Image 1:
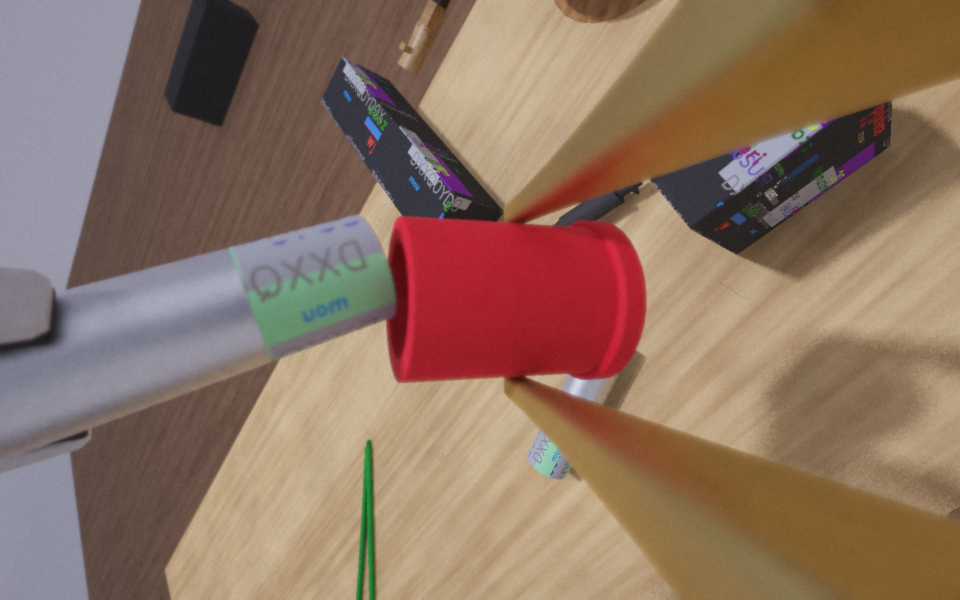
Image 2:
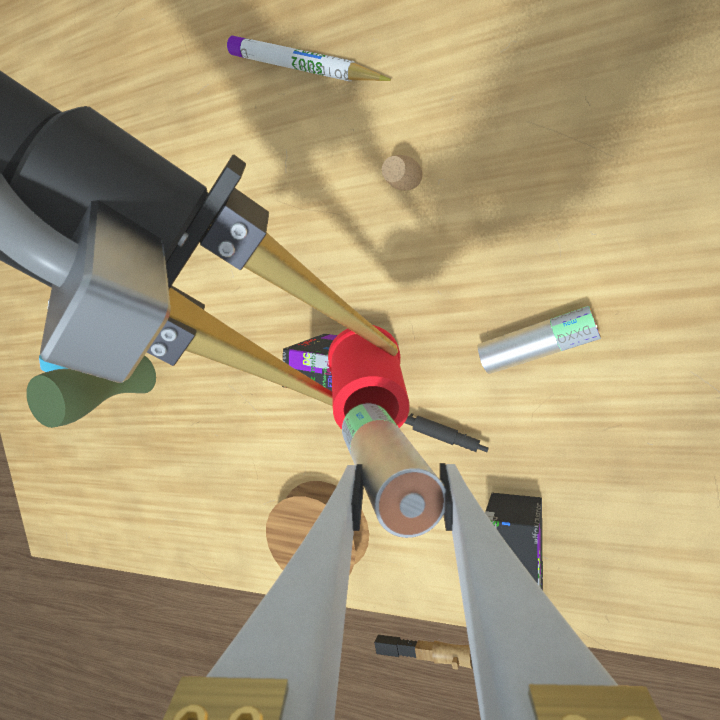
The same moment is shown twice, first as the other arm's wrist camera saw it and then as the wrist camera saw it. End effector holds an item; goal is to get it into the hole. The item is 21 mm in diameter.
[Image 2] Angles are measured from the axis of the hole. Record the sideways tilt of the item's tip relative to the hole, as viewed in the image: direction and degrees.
Left, 8°
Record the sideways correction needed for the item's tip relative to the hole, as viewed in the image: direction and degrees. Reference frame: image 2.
Right, 8°
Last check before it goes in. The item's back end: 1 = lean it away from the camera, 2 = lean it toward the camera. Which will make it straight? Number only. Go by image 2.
1
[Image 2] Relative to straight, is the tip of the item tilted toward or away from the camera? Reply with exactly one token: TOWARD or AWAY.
AWAY
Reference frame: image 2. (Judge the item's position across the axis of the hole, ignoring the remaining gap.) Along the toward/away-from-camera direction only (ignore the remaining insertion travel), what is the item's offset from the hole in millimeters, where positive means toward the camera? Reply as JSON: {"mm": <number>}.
{"mm": -6.1}
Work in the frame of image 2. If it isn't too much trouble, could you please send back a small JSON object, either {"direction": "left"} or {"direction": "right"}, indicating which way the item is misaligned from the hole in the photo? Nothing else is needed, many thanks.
{"direction": "left"}
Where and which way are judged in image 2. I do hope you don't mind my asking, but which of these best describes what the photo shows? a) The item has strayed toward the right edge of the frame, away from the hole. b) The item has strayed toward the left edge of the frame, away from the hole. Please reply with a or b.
b
